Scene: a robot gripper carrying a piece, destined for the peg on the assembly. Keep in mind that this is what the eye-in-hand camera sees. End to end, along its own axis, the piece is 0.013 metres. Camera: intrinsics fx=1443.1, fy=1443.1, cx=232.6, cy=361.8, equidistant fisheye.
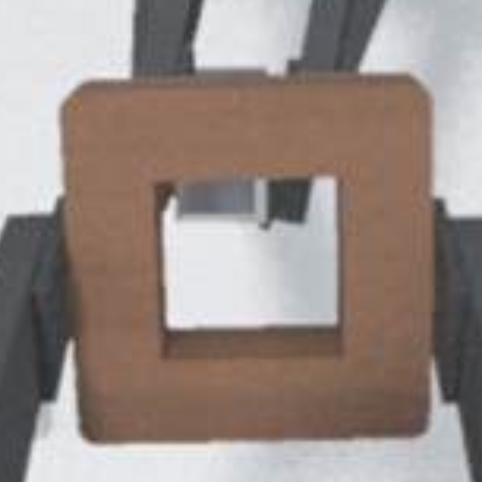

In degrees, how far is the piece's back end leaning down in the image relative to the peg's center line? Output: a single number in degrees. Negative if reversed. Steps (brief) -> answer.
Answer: Leading end at (250, 243)
10 mm back along its center line: (250, 265)
If it were straight, that would be at (251, 258)
The difference has a component of 6.3 px down in the image
At about 9.39 px/mm, that's 6.3 / 9.39 = 0.7 mm
Its back end leans asin(0.7 / 10) = 4° that way, so its leading end points up in the image
Final answer: 4
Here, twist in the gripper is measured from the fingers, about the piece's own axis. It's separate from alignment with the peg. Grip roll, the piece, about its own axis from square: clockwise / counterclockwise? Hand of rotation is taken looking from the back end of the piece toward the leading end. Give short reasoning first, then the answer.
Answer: Across its leading end, its midline runs from (81, 247) to (419, 239)
Square in the fingers, that would run from (81, 242) to (419, 244)
So it's rolled about 2° counterclockwise
Final answer: counterclockwise
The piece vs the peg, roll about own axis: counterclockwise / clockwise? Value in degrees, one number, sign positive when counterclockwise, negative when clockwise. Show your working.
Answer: Across its leading end, its midline runs from (81, 247) to (419, 239)
Matched to the peg, that would run from (81, 242) to (419, 244)
So it's rolled about 2° counterclockwise
Final answer: 2
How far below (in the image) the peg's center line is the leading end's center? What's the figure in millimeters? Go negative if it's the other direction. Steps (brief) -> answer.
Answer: Leading end at (250, 243), peg at (220, 178)
Gap along the axis ≈ 13.2 mm
Pushed straight on, it lands at (249, 225)
Its miss has a component of 46.6 px down in the image
Scale that way ≈ 8.23 px/mm
Offset = 46.6 / 8.23 = 5.7 mm
Final answer: 5.7
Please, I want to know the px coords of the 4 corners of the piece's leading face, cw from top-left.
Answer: (72, 79), (419, 71), (418, 399), (91, 406)
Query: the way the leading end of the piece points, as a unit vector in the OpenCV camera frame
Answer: [0.02, -0.31, 0.95]
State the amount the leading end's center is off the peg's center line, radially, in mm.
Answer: 6.7
